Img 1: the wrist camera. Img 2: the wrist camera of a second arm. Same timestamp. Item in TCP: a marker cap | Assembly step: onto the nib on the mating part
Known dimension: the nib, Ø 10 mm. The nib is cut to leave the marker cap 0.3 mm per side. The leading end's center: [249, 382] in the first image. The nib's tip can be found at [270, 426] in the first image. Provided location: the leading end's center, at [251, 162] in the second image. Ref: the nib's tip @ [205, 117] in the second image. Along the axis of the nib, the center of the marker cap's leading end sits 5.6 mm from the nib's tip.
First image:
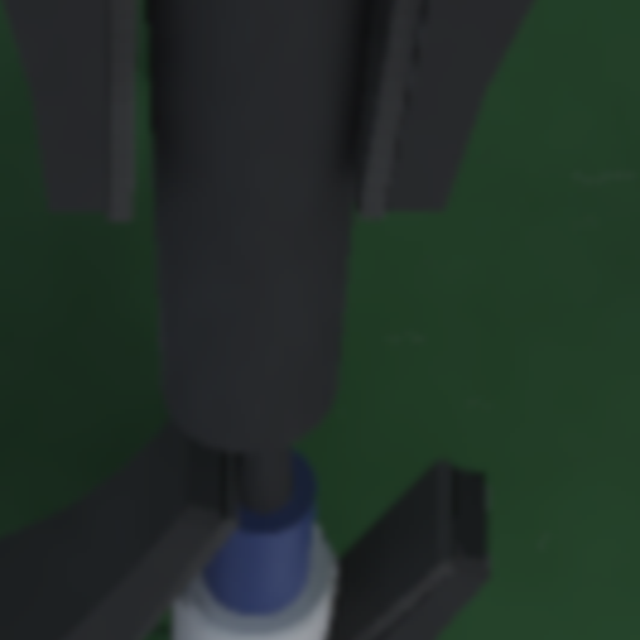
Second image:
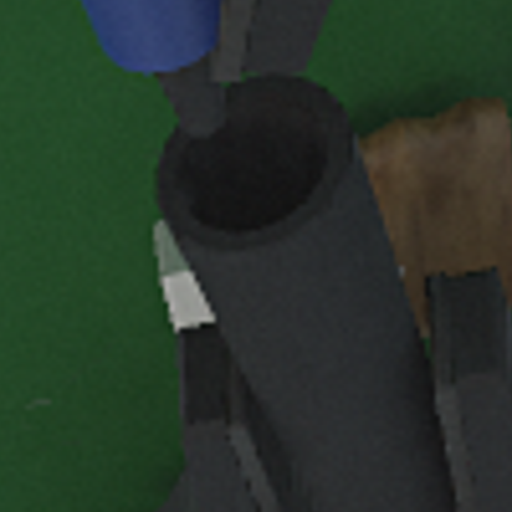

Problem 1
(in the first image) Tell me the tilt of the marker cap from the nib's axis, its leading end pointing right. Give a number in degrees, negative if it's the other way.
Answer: 2.3

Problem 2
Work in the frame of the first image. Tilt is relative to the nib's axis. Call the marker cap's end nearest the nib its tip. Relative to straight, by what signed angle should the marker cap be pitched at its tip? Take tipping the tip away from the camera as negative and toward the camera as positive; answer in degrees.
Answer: -5.8°

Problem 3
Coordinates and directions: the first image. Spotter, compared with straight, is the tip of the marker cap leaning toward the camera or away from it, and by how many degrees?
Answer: Toward the camera, 5.8°
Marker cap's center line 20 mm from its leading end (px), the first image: [254, 189]
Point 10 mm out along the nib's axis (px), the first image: [278, 353]
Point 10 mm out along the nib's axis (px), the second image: [237, 213]
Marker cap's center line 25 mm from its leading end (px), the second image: [325, 338]
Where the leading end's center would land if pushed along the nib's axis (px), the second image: [233, 106]
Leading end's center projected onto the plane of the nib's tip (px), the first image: [246, 422]
